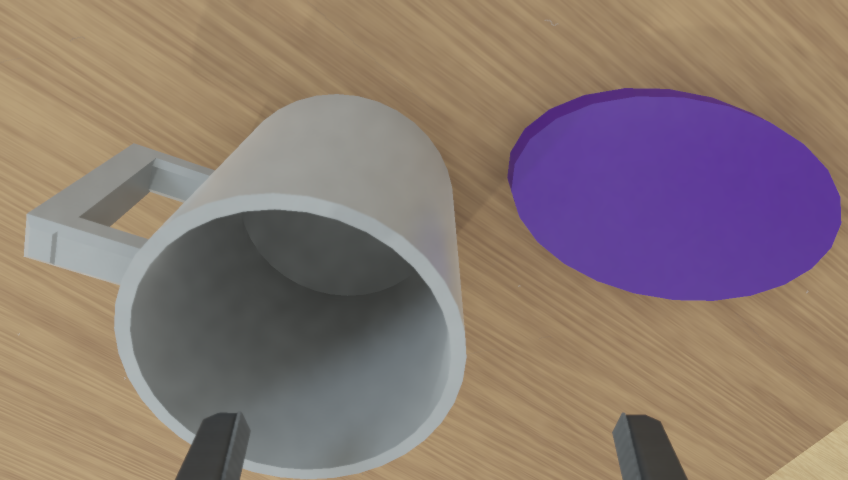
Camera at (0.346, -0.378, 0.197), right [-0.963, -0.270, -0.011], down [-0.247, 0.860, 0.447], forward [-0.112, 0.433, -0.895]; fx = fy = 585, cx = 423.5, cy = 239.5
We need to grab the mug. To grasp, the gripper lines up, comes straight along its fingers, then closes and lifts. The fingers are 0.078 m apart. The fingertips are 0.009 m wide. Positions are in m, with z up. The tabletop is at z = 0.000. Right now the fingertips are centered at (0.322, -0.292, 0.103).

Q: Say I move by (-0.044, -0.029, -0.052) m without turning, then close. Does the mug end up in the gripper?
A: No

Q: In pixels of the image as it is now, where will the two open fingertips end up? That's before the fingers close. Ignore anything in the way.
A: (470, 243) and (753, 243)

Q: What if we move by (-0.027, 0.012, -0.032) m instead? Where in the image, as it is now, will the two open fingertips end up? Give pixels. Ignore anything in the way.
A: (370, 389) and (657, 390)

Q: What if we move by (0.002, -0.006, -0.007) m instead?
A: (250, 374) and (610, 375)

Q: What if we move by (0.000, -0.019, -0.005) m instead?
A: (265, 337) and (647, 338)

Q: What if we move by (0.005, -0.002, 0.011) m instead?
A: (205, 445) and (612, 447)

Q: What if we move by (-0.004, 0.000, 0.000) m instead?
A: (265, 424) and (633, 426)
